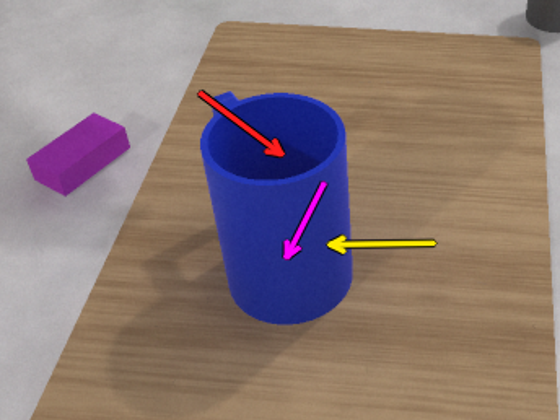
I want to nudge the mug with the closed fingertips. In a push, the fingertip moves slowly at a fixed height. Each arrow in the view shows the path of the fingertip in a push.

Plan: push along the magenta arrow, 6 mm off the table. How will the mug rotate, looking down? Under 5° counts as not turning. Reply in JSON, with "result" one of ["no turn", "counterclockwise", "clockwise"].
{"result": "no turn"}
